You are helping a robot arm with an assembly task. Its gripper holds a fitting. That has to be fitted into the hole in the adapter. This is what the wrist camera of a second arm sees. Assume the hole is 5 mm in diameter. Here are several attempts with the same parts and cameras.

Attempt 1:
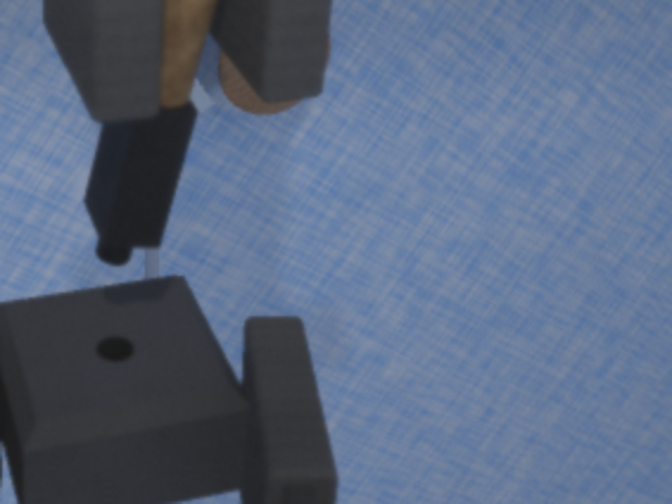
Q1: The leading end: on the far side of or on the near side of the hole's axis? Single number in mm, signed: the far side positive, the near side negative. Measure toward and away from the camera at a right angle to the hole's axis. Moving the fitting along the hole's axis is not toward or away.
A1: 1.9
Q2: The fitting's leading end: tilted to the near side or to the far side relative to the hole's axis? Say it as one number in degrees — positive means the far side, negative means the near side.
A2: -1
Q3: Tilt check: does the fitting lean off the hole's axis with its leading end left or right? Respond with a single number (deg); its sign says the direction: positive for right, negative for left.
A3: -12
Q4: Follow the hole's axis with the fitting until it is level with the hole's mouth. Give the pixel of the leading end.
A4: [111, 339]
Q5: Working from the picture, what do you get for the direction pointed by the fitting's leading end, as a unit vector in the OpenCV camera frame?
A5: [-0.22, 0.88, 0.42]

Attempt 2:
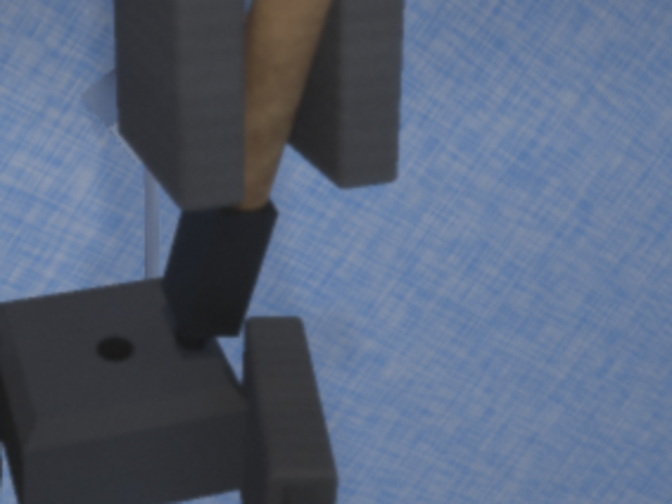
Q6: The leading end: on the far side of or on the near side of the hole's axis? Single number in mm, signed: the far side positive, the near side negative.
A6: -0.8
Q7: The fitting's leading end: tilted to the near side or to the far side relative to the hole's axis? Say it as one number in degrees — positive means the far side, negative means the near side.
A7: 2
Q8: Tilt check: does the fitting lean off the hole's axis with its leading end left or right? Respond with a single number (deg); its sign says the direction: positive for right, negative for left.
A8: -10
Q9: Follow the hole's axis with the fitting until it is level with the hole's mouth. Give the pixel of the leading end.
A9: [189, 356]
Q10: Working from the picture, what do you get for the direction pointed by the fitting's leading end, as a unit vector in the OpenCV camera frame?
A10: [-0.19, 0.85, 0.48]

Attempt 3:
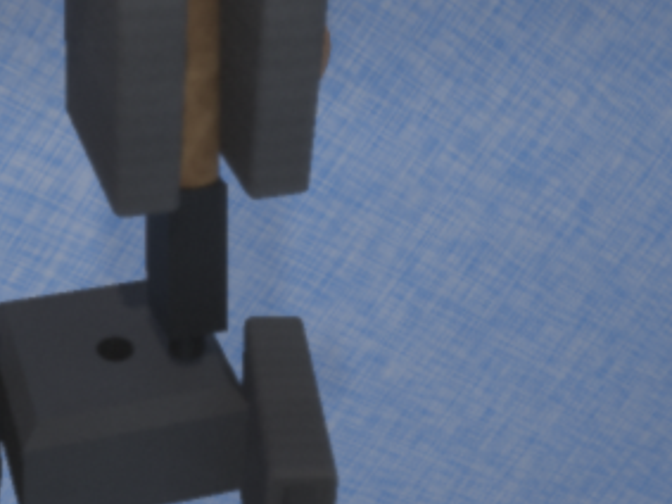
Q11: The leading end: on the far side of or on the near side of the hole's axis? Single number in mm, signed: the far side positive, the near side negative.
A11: -2.5
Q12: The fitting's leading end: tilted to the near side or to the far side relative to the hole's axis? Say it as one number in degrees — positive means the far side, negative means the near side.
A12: -11
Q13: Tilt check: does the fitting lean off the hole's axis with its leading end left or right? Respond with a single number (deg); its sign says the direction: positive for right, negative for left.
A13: 3
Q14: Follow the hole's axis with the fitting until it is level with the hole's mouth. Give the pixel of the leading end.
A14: [185, 364]
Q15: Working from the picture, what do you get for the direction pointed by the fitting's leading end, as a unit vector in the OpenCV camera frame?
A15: [0.02, 0.96, 0.28]

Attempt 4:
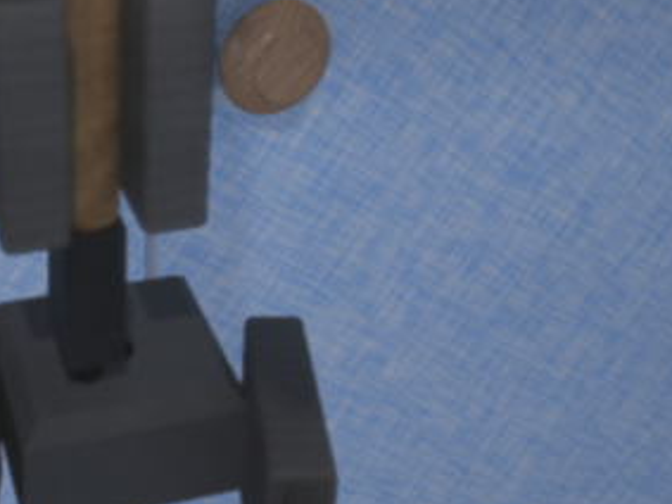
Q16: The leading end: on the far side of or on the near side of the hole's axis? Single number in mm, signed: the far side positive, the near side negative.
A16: -4.7
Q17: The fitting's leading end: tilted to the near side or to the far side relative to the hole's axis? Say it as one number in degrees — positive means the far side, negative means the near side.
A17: -1
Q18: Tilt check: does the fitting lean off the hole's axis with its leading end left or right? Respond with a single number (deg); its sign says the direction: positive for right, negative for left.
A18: 1
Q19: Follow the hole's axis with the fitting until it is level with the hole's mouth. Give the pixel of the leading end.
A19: [86, 373]
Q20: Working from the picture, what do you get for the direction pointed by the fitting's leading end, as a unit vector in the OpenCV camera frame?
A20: [-0.01, 0.90, 0.43]

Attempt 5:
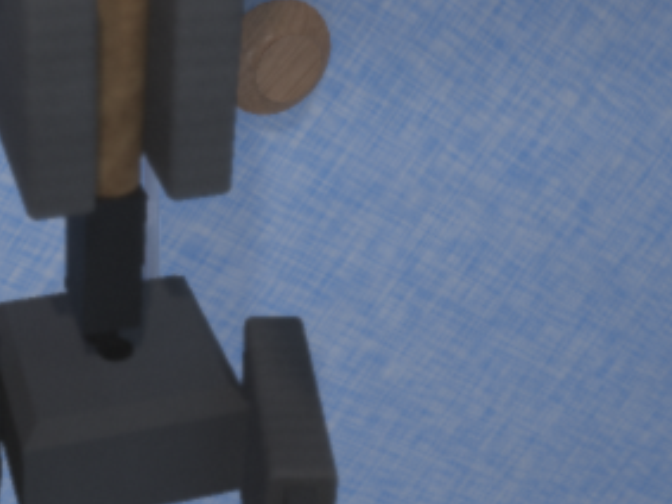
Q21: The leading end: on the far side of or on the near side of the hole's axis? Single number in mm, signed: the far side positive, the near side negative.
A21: -0.6
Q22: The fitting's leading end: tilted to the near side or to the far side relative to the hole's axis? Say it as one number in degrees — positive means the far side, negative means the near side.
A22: 0
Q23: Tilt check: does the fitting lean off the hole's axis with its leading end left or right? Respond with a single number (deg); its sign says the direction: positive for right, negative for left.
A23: -1
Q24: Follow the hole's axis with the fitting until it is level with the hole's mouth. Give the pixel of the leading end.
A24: [100, 352]
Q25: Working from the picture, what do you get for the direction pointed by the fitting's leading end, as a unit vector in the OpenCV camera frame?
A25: [-0.04, 0.89, 0.46]

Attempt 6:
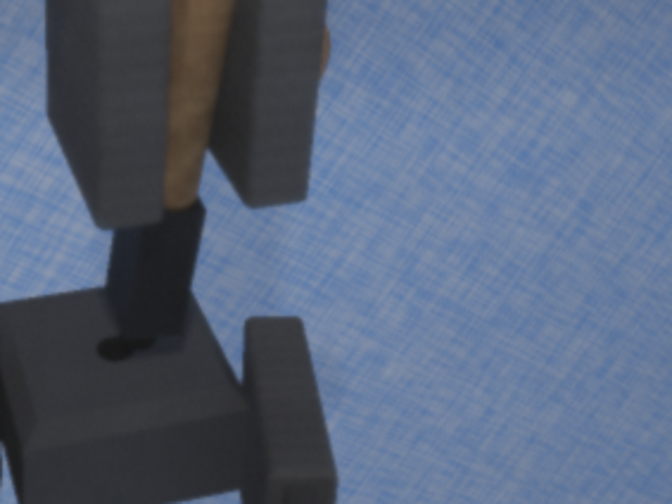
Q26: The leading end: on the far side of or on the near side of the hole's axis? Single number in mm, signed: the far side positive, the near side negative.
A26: -1.0
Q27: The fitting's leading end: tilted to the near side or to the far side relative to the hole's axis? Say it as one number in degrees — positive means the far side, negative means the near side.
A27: 3
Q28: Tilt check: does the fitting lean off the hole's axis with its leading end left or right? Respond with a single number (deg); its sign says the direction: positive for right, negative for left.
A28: -6
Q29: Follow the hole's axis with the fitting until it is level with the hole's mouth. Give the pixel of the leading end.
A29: [137, 355]
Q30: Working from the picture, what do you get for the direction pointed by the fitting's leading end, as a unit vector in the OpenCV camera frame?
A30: [-0.13, 0.86, 0.50]

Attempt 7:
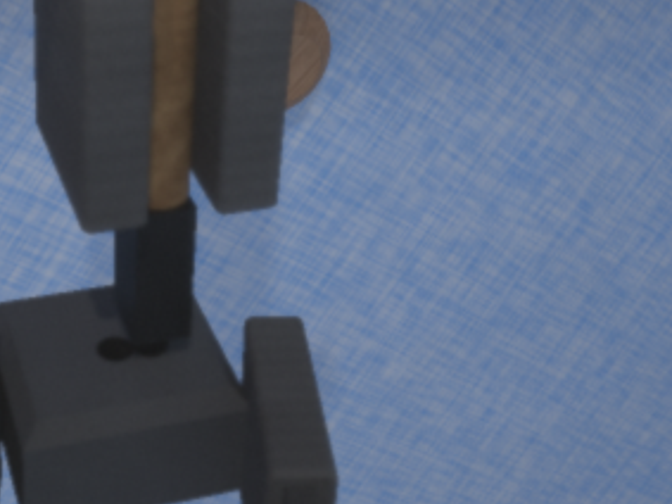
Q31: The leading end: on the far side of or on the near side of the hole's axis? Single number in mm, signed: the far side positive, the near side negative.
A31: 0.6
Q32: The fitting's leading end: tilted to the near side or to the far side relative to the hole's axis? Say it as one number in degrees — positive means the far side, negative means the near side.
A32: 0
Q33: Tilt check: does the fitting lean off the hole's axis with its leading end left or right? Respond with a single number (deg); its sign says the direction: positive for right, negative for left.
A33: 0
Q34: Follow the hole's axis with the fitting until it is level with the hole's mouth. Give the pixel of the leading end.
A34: [150, 347]
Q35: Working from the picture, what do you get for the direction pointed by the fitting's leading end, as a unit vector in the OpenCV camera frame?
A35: [-0.02, 0.89, 0.45]

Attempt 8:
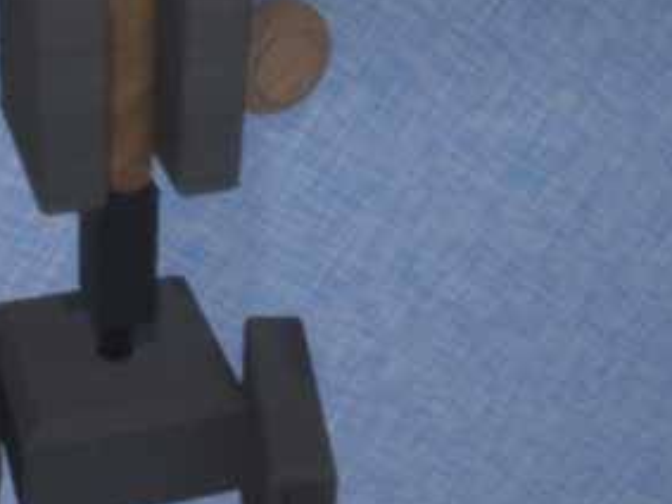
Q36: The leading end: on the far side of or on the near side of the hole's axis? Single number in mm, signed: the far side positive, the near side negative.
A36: 0.0
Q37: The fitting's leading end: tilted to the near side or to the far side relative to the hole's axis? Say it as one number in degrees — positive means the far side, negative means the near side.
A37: 0
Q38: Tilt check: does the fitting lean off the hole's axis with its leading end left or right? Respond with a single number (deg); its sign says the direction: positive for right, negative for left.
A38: 0
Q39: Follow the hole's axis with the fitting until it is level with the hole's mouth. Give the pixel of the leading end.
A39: [115, 349]
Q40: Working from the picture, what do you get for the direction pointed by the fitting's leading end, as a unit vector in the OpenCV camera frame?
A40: [-0.02, 0.89, 0.45]
